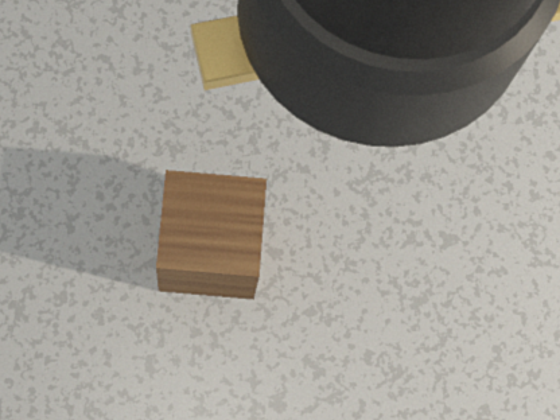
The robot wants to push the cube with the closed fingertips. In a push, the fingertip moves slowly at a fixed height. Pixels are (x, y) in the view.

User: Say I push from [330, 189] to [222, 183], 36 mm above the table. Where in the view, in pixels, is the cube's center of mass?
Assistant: [211, 236]

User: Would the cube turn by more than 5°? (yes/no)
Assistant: yes
